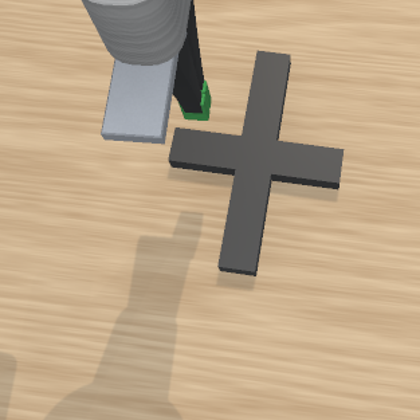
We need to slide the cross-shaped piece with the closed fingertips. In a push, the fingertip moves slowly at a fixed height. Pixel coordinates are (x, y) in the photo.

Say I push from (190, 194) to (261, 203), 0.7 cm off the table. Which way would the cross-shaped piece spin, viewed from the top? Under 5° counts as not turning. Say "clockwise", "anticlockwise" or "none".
anticlockwise
